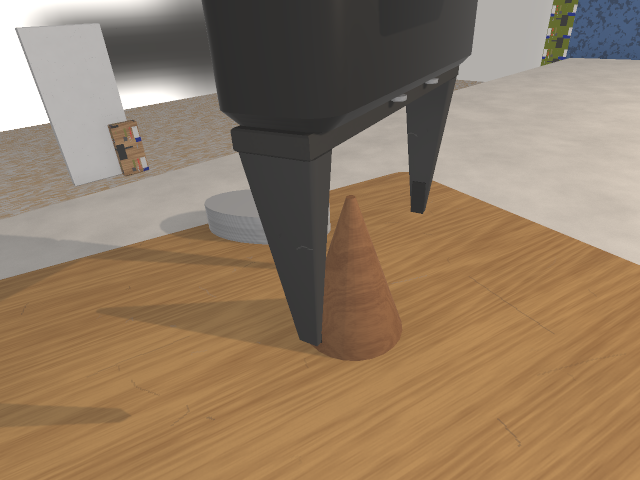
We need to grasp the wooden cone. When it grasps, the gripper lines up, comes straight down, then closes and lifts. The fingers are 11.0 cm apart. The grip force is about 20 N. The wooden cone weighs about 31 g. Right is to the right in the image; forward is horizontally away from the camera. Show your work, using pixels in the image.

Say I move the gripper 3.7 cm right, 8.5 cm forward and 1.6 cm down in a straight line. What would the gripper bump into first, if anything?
Path of the gripper's tip: (376, 261) to (417, 210)
Height above the table: 4.3 cm to 2.6 cm
After 4.5 cm, a finger hits the wooden cone at (348, 284).
Answer: The wooden cone
